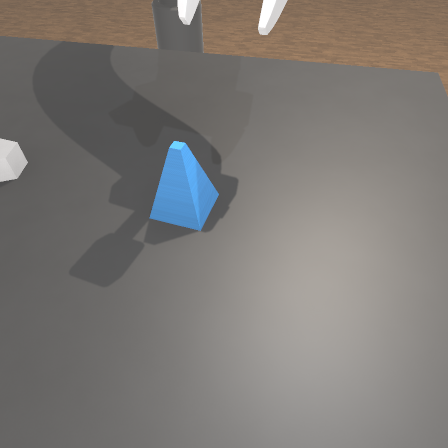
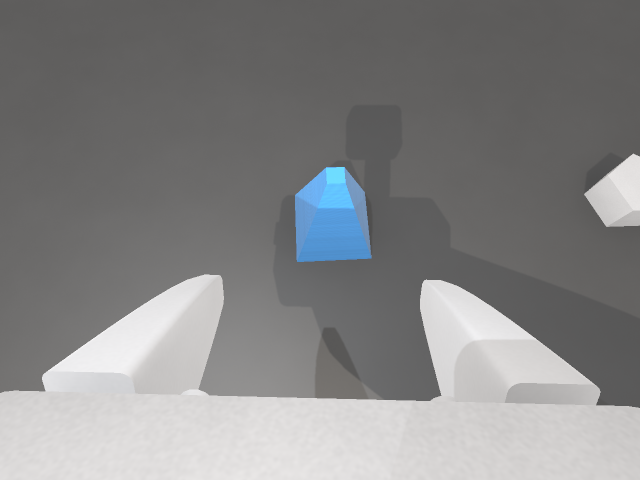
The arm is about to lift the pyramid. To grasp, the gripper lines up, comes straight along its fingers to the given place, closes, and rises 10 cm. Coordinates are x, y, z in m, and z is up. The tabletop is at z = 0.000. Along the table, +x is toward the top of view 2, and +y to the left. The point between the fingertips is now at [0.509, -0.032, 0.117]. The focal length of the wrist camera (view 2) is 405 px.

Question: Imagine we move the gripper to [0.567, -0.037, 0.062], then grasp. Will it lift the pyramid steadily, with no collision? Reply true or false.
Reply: false

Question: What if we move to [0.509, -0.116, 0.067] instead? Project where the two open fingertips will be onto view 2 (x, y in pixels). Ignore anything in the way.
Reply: [461, 321] and [601, 324]

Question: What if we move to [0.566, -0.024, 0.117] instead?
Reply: [213, 125] and [380, 128]
